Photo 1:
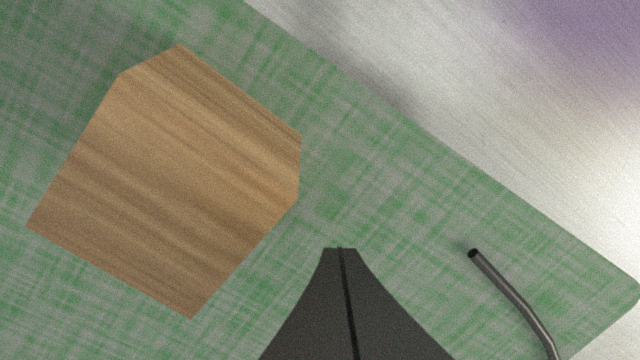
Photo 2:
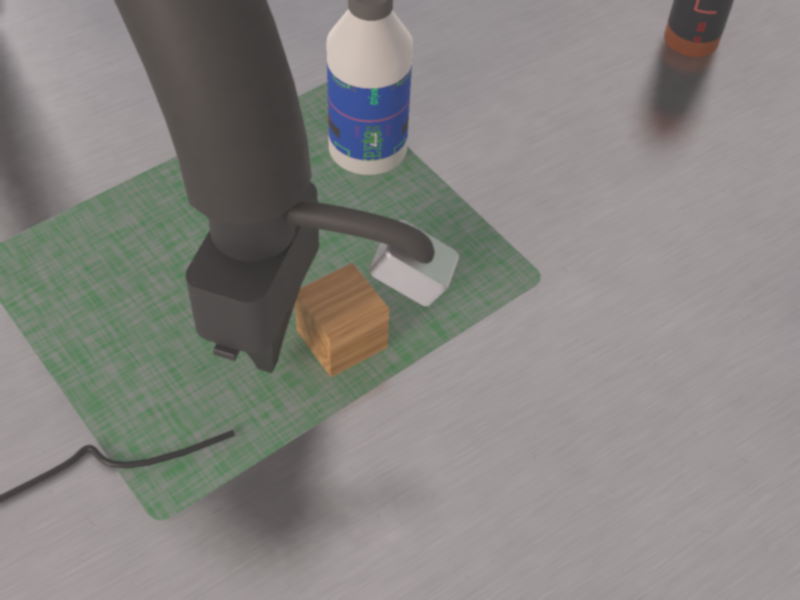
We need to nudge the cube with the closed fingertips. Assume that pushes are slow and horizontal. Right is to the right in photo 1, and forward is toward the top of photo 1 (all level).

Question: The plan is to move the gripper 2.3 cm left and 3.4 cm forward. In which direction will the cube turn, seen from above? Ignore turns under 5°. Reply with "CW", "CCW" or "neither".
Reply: CCW

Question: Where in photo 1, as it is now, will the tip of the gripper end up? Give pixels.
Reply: (261, 162)

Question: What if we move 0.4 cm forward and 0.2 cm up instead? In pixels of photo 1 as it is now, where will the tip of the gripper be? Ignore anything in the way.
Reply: (339, 251)

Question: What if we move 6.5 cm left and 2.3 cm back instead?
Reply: (150, 315)

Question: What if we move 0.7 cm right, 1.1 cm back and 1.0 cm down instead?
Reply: (356, 266)

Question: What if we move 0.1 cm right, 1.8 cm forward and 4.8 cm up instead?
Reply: (358, 320)
